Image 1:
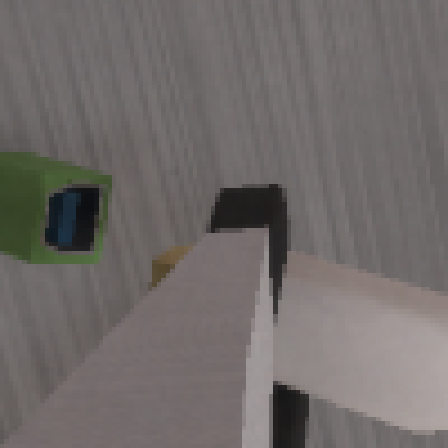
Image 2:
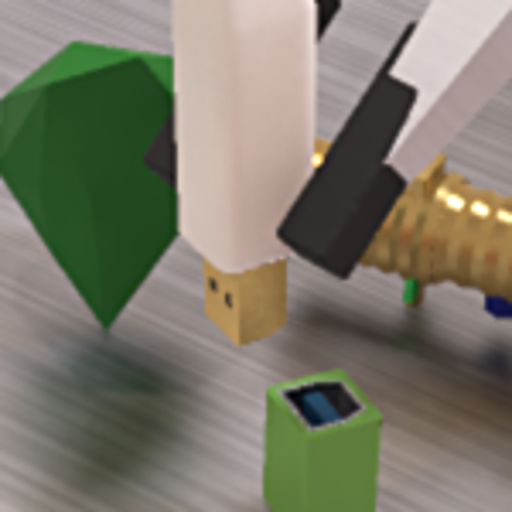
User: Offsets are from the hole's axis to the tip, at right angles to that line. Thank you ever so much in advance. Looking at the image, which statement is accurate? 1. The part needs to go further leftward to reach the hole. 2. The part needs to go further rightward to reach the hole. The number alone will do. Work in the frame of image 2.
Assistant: 2
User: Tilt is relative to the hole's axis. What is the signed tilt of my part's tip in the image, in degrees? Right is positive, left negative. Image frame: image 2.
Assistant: 2°
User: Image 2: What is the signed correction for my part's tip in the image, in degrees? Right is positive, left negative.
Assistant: -2°
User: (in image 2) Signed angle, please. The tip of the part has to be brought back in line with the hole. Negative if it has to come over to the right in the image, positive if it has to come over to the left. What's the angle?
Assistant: 2°
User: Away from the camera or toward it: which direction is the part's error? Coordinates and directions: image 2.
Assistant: Away from the camera.
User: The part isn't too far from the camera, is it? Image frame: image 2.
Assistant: Yes, it is.
